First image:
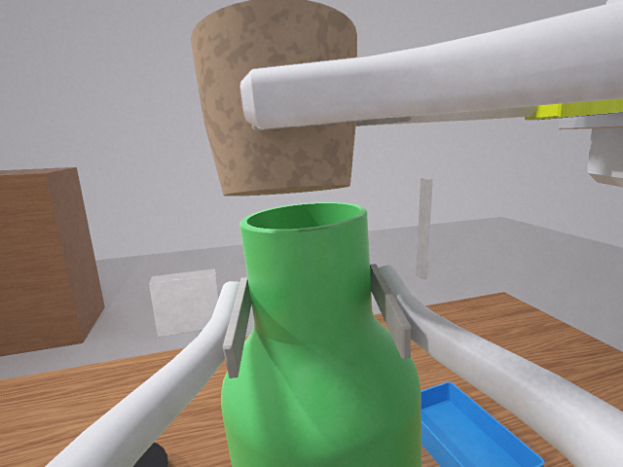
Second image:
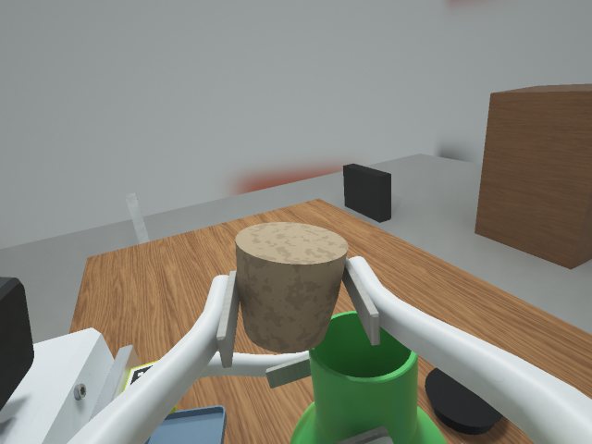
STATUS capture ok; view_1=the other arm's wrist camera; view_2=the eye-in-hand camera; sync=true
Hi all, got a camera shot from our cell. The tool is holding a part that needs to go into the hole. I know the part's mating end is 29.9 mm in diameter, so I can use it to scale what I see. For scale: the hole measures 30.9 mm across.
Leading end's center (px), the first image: [287, 191]
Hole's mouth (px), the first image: [303, 214]
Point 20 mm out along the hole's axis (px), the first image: [295, 138]
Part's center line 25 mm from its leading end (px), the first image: [277, 63]
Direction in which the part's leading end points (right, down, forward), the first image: [0.08, 0.99, 0.08]
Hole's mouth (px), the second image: [361, 341]
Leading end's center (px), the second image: [285, 325]
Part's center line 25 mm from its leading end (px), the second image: [291, 251]
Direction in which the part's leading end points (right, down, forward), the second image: [-0.08, 0.95, 0.31]
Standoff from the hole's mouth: 10.0 mm
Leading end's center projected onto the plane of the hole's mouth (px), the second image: [289, 351]
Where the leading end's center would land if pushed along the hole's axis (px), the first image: [292, 238]
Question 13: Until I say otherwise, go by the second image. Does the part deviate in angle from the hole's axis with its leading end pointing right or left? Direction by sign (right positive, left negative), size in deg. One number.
-10
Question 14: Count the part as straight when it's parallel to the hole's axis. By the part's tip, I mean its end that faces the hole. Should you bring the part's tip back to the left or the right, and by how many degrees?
The right, 10°
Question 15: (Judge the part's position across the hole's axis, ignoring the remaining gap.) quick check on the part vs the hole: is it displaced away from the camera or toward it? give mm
toward the camera, 2.5 mm
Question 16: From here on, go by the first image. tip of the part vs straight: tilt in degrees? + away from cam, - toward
-10°
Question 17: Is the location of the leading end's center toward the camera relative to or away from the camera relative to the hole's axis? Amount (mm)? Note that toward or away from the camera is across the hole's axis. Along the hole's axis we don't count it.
Toward, 23.2 mm
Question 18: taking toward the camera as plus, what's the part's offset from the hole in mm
+23.2 mm
